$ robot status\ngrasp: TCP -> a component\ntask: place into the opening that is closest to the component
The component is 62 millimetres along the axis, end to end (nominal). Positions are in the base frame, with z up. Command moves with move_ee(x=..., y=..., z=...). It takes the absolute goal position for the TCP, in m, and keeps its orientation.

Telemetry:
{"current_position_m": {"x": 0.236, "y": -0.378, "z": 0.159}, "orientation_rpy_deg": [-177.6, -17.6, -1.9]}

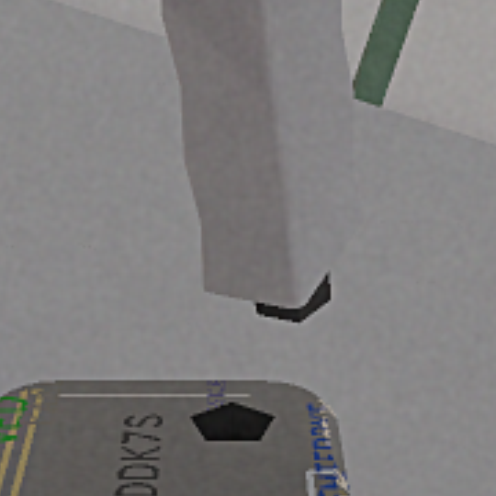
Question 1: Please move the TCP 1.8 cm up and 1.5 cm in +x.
move_ee(x=0.251, y=-0.378, z=0.177)
